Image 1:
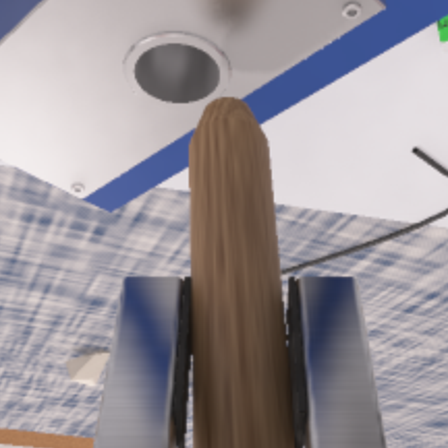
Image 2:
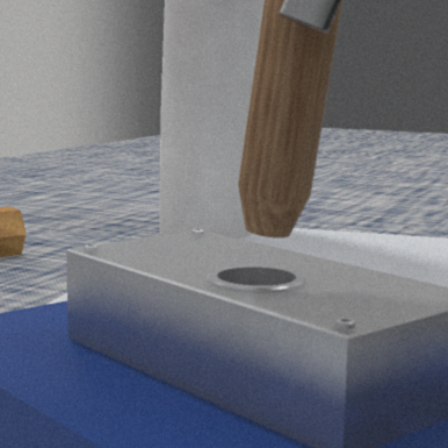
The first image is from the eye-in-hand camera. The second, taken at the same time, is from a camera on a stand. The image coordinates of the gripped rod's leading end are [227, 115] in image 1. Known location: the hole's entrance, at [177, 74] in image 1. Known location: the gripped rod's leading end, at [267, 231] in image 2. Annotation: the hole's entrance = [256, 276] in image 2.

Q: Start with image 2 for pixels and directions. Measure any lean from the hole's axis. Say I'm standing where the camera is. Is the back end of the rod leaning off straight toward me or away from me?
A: Toward

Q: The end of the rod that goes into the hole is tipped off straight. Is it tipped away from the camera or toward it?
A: away

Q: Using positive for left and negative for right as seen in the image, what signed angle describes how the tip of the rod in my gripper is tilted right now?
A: 7°

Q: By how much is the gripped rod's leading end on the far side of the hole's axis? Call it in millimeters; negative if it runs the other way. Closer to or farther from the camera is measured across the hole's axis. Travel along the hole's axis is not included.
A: -12

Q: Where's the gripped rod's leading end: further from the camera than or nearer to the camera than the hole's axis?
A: Nearer

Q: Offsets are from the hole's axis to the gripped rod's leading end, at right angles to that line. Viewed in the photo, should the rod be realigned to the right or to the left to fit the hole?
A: Left

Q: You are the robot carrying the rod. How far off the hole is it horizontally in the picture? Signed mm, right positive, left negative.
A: +3 mm
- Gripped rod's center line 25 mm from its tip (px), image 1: [231, 197]
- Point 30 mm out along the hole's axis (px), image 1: [172, 177]
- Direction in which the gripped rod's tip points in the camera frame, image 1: [-0.04, -0.84, 0.53]
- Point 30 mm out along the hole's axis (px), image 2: [259, 163]
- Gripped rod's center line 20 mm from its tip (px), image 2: [279, 152]
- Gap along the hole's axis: 14 mm
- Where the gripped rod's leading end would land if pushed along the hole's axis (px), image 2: [266, 287]
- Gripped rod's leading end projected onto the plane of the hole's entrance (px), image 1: [227, 67]
